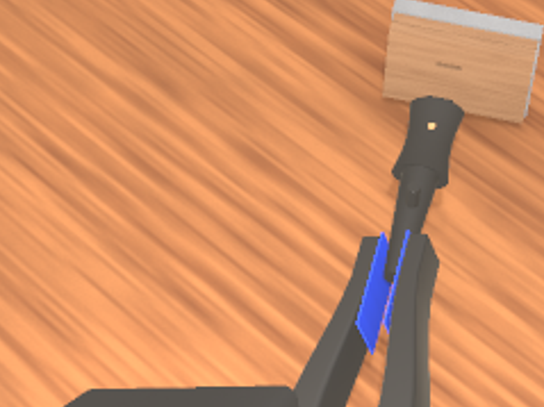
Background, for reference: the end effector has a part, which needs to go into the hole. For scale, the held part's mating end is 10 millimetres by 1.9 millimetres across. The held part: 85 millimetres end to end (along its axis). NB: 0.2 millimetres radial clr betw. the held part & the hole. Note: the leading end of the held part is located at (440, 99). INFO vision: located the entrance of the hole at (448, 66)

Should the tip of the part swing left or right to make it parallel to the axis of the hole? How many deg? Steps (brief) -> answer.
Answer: Tip at (440, 99)
50 mm back along its center line: (414, 199)
If it were straight, that would be at (414, 199)
The difference has a component of 0.0 px right
At about 2.79 px/mm, that's 0.0 / 2.79 = 0.0 mm
Its back end leans asin(0.0 / 50) = 0° that way
Answer: 0°
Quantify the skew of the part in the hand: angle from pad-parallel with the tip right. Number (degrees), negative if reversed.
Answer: 0
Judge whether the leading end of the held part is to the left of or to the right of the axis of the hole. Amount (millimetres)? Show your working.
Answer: Tip at (440, 99), hole at (448, 66)
Gap along the axis ≈ 18.0 mm
Pushed straight in, it lands at (448, 66)
Its miss has a component of 0.2 px left
Scale that way ≈ 2.53 px/mm
Offset = 0.2 / 2.53 = 0.1 mm
Answer: 0.1 mm left
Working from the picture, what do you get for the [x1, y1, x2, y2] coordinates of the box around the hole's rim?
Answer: [435, 61, 462, 71]
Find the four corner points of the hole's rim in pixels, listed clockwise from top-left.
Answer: (436, 61), (462, 67), (461, 71), (435, 65)
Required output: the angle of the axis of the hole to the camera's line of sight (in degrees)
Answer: 46
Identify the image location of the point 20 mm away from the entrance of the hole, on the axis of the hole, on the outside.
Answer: (439, 102)
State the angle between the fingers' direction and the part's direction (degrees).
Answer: 0
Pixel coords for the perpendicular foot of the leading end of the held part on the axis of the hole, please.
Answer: (440, 99)
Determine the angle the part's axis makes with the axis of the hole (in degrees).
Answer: 0
